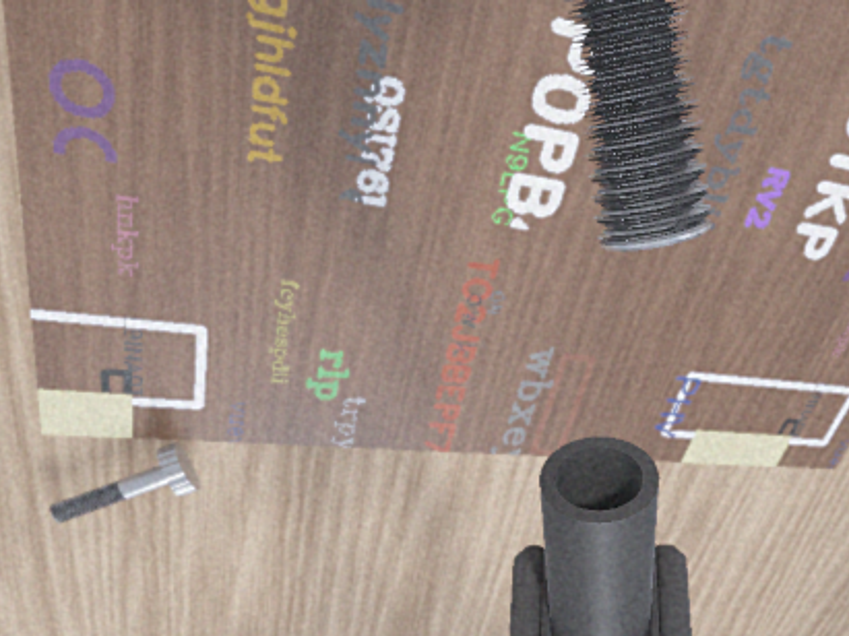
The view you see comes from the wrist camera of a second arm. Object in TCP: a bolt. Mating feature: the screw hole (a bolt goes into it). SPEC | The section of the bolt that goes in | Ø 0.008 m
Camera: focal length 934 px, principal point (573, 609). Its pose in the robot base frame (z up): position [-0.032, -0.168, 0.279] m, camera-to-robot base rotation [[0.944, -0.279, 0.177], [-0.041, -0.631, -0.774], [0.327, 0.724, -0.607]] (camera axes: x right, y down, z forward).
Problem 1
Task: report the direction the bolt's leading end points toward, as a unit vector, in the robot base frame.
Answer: [0.02, -0.93, 0.37]
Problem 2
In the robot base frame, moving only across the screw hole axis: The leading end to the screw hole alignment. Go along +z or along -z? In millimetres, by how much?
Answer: -z, 6.5 mm
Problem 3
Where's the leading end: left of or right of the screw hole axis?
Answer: right
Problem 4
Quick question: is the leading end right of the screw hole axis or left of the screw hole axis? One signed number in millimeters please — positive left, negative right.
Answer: -4.1
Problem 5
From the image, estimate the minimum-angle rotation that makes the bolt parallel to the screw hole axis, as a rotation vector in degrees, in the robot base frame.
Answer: [24, 0, -1]
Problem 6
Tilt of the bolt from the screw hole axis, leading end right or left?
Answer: right
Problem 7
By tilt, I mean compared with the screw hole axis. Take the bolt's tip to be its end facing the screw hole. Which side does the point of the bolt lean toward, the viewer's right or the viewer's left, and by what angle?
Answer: The viewer's right, 10°
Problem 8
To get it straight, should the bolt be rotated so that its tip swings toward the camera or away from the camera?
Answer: Away from the camera
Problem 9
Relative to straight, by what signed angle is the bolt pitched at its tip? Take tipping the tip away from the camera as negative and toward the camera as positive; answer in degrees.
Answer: +23°
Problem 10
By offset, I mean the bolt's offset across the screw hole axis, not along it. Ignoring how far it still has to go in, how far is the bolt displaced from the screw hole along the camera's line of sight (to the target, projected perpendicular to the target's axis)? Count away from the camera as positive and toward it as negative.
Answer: -5.3 mm
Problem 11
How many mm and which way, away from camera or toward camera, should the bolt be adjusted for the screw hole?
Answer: 5.3 mm away from the camera.
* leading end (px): (655, 238)
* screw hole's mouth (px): (599, 478)
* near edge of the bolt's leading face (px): (653, 248)
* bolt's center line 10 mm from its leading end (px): (634, 71)
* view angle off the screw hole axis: 45°
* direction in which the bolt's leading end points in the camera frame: [0.18, 0.85, 0.49]
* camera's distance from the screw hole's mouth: 9.1 cm
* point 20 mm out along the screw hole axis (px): (597, 298)
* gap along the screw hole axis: 28.5 mm
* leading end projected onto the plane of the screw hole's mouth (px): (642, 519)
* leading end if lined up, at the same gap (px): (597, 196)
